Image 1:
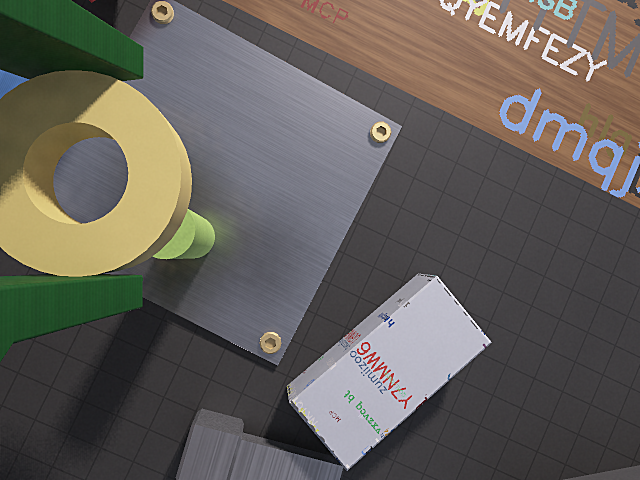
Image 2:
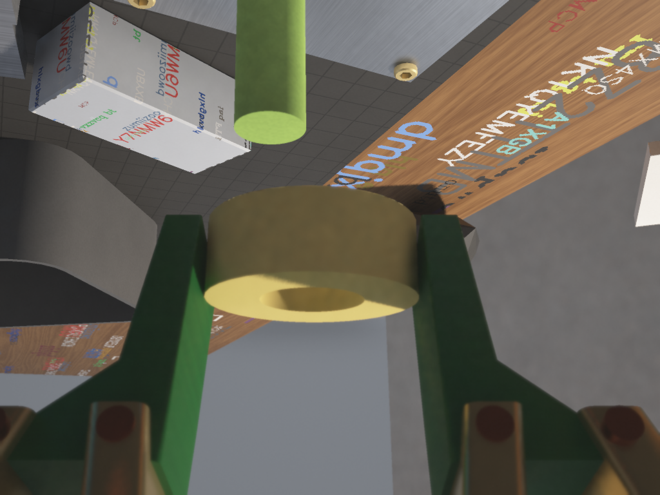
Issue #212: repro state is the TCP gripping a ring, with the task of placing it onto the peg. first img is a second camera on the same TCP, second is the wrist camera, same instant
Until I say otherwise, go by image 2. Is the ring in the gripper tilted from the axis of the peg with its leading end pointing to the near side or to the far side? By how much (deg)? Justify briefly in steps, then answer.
If it were straight, the ring would be seen about 71° from end-on
It's seen about 70° from end-on
Its rear end leans 71 - 70 = 1° to the near side, so its leading end points to the far side
Answer: Far side, 1°
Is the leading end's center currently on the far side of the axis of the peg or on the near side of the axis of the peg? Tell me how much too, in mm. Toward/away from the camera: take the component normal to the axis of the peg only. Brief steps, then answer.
Leading end at (312, 224), peg at (270, 128)
Gap along the axis ≈ 22.1 mm
Pushed straight on, it lands at (311, 106)
Its miss has a component of 22.6 px to the near side
Scale that way ≈ 2.61 px/mm
Offset = 22.6 / 2.61 = 8.7 mm
Answer: Near side, 8.7 mm
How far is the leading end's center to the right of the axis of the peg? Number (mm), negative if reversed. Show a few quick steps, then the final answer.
Leading end at (312, 224), peg at (270, 128)
Gap along the axis ≈ 22.1 mm
Pushed straight on, it lands at (311, 106)
Its miss has a component of 41.2 px right
Scale that way ≈ 5.51 px/mm
Offset = 41.2 / 5.51 = 7.5 mm
Answer: 7.5
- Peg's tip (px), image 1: (165, 229)
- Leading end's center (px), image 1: (99, 182)
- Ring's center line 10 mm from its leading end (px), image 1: (81, 175)
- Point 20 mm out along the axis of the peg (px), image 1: (146, 224)
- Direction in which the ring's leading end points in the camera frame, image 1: [-0.09, 0.01, 1.00]
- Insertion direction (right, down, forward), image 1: [-0.10, 0.03, 0.99]
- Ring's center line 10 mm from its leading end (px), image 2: (312, 282)
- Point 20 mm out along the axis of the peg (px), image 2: (269, 229)
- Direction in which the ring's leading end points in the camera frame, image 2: [0.00, -0.95, 0.31]
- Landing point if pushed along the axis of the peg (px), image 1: (128, 194)
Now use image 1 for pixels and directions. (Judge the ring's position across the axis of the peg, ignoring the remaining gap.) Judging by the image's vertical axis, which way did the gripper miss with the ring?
Up
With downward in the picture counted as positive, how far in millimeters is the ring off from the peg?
-7.9 mm
